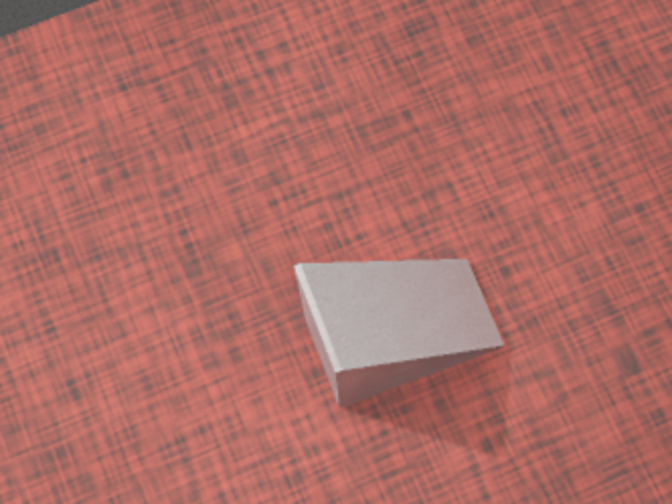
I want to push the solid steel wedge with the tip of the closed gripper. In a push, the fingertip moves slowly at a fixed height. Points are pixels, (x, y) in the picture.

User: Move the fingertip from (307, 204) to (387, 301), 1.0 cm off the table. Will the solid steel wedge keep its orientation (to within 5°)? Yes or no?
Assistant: No
